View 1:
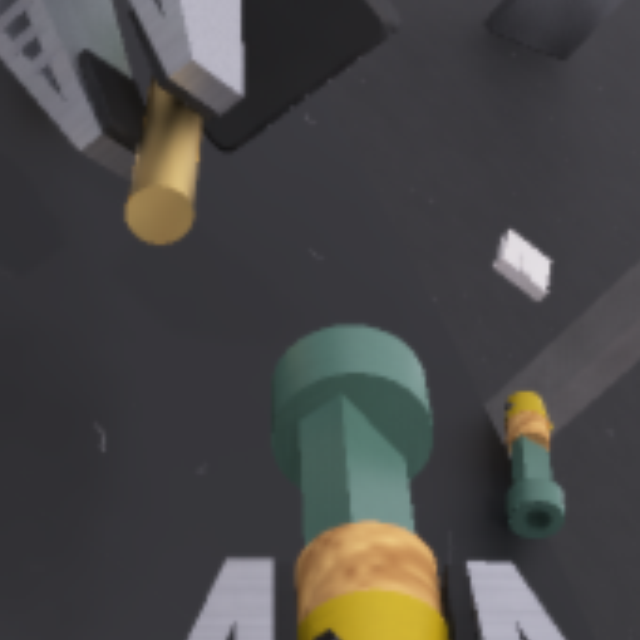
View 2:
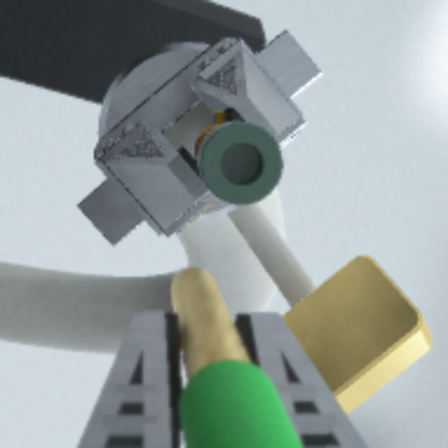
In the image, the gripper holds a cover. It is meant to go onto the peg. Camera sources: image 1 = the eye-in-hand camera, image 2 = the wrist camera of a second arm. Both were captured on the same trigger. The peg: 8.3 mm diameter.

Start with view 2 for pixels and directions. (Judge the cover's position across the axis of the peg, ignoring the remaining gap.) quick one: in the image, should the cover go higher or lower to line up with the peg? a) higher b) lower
b
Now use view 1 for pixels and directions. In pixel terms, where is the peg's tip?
x=159, y=215
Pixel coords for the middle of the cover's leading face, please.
x=347, y=388
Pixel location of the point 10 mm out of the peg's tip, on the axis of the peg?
x=154, y=253
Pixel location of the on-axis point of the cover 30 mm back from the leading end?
x=364, y=569
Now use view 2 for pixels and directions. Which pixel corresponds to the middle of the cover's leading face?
x=242, y=164
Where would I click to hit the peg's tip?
x=193, y=290
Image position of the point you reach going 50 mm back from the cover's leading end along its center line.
x=218, y=148
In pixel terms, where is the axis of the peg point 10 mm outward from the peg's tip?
x=190, y=278
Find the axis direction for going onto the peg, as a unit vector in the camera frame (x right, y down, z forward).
[0.01, 0.32, -0.95]
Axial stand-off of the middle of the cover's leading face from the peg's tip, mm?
26.5 mm
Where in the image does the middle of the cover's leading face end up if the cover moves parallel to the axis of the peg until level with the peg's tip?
x=261, y=175
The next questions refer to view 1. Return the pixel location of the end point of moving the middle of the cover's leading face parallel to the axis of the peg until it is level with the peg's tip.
x=337, y=272
